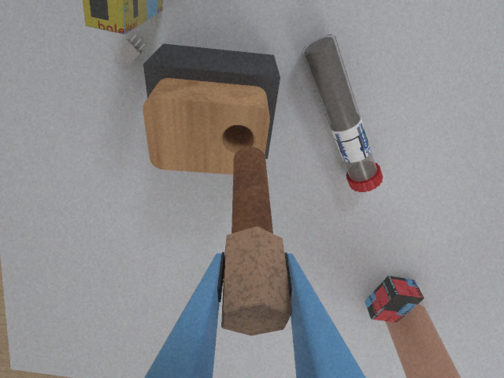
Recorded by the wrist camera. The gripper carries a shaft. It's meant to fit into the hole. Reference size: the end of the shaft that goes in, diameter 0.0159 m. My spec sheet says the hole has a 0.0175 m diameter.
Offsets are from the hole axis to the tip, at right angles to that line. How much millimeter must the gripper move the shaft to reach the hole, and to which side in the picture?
6 mm to the left

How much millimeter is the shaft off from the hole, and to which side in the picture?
6 mm to the right

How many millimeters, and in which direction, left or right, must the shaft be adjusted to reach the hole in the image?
6 mm, left

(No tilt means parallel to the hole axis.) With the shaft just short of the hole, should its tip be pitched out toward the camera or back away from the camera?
Back away from the camera

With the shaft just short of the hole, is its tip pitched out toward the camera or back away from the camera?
Out toward the camera
